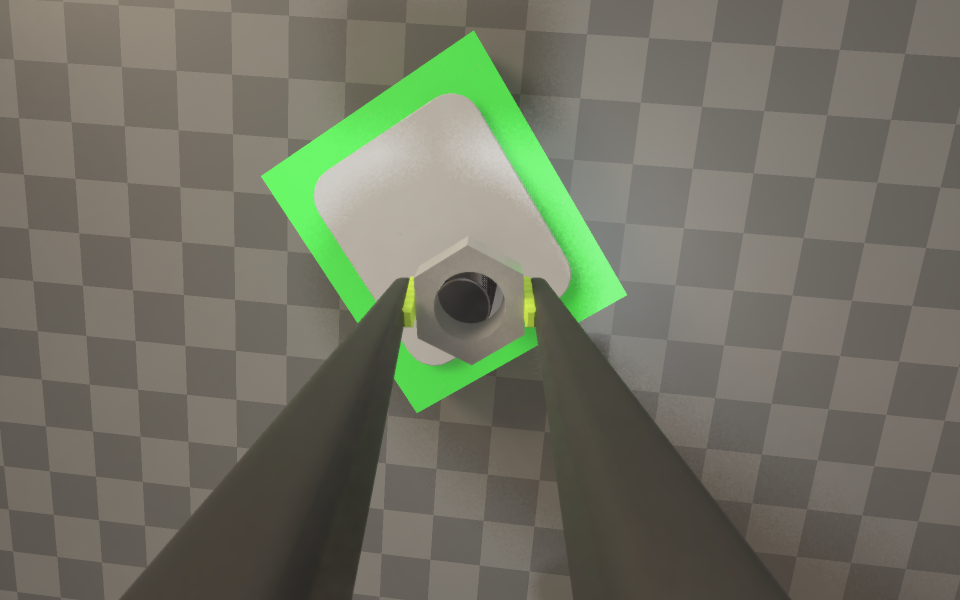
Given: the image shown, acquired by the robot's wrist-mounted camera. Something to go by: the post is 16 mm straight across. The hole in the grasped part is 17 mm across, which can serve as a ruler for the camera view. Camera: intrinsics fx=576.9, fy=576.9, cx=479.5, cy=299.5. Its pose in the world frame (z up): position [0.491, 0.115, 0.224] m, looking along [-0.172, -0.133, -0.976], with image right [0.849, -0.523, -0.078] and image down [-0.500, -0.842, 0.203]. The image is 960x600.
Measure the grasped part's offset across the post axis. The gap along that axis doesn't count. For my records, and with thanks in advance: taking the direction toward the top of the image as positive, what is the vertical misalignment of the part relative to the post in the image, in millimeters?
+5 mm
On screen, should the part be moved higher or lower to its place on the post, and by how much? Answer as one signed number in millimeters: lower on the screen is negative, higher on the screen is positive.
-5 mm
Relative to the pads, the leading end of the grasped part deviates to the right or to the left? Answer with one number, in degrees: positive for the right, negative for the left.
0
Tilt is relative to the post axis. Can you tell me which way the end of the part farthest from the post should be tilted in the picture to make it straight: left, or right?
Left
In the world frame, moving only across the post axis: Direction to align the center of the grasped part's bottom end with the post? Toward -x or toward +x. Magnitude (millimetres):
-x, 5 mm
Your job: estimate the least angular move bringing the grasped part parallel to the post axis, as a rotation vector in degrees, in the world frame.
[-6, -2, 0]
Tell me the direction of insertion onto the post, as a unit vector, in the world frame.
[0.00, 0.00, -1.00]
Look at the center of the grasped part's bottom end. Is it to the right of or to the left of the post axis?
right
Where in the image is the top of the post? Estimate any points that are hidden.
(461, 306)
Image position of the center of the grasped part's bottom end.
(470, 292)
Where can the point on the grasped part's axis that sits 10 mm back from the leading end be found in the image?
(469, 302)
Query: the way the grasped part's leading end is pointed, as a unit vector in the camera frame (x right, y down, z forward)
[0.00, -0.27, 0.96]
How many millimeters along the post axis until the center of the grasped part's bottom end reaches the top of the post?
Can't tell exactly when looking along the axis: about 0 to 13 mm. A side view would help.
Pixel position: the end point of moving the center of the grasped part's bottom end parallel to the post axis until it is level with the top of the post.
(472, 288)
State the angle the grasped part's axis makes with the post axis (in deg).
6°
